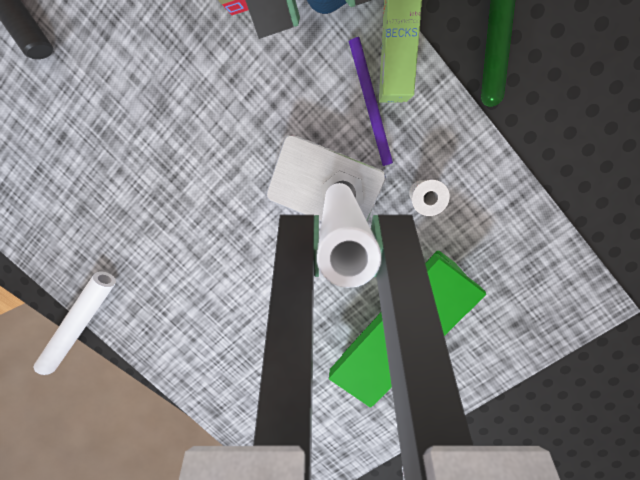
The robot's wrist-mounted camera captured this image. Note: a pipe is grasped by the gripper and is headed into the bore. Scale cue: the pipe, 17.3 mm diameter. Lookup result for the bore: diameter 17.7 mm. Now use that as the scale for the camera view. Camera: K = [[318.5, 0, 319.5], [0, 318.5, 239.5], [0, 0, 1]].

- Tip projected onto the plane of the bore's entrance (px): x=339, y=194
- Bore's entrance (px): x=342, y=194
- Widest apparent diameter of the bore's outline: 27 px
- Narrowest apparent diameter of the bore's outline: 27 px
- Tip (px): x=339, y=197
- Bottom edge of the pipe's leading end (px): x=338, y=210

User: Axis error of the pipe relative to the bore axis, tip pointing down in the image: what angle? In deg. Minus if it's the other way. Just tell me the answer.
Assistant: 0

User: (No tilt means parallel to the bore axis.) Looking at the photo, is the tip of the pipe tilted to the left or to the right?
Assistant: To the left.

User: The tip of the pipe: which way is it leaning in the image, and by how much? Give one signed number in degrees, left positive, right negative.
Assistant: 4°

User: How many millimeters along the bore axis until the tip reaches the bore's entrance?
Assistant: Can't tell exactly when looking along the axis: roughly 0 to 15 mm. A side view would help.

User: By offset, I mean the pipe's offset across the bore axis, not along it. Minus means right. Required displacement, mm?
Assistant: -1.9 mm
